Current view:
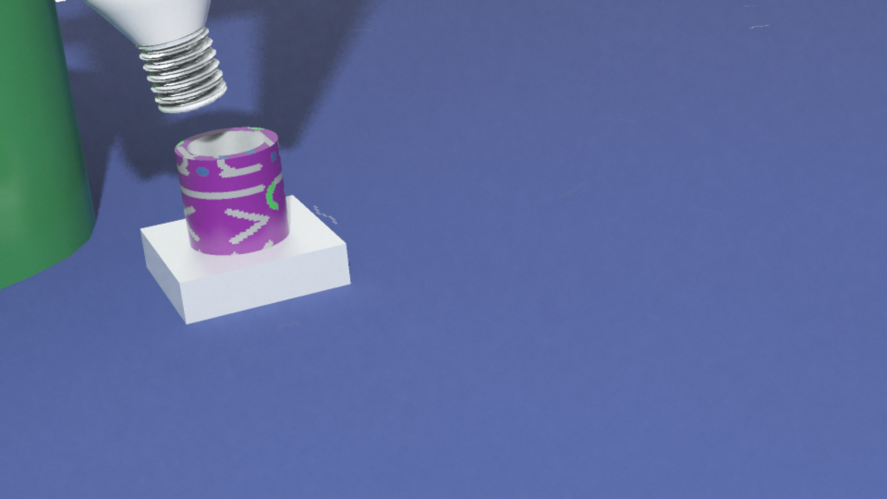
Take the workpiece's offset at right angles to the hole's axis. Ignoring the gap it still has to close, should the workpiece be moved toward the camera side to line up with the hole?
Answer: No
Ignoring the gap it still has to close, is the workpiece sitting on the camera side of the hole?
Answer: Yes
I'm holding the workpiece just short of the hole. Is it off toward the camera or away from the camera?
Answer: It's off toward the camera.
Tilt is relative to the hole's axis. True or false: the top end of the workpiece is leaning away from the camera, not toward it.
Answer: False
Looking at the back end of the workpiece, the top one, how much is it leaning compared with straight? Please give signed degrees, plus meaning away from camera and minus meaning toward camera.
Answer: -2°
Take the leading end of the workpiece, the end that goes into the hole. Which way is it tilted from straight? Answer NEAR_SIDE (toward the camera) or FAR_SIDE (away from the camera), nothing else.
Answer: FAR_SIDE
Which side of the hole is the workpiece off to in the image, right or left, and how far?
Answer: Left, 4 mm
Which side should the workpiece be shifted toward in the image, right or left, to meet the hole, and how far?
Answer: Right, 4 mm
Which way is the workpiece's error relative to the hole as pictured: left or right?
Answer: Left
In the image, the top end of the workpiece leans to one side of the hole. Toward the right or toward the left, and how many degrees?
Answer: Toward the left, 10°
